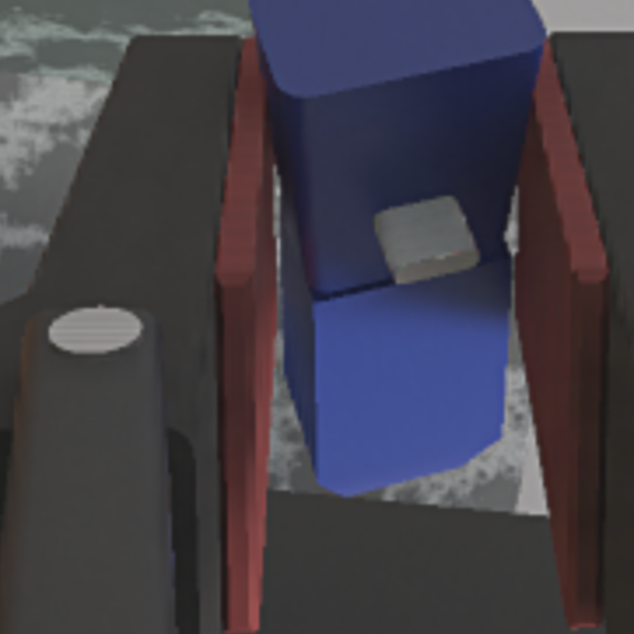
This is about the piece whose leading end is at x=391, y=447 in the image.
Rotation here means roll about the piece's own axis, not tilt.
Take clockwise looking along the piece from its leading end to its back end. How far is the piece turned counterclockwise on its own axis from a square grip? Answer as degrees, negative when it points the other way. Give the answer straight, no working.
-15.5
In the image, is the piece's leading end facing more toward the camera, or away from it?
Away
